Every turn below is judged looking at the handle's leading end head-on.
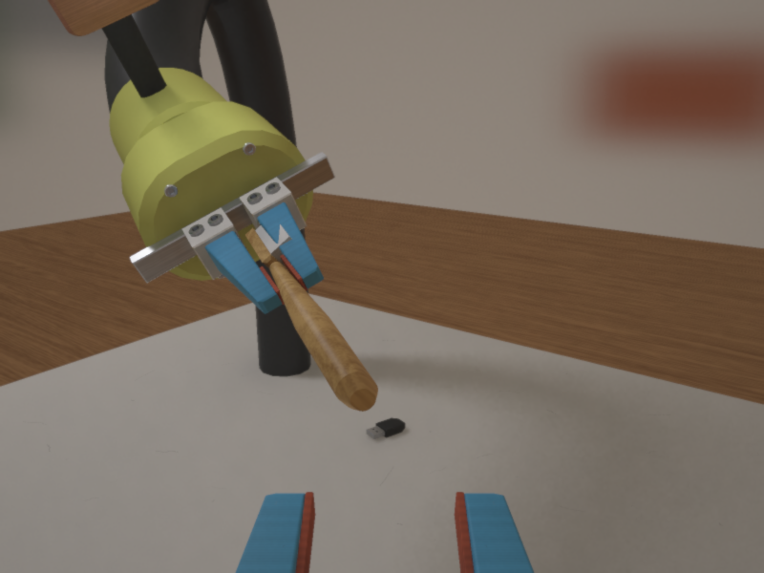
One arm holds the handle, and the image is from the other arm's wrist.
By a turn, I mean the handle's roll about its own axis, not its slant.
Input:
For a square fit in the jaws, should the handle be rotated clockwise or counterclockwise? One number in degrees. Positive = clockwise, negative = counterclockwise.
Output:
17

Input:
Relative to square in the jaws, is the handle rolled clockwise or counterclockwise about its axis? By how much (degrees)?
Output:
Counterclockwise, 17 deg

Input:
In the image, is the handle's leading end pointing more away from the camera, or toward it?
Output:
Toward
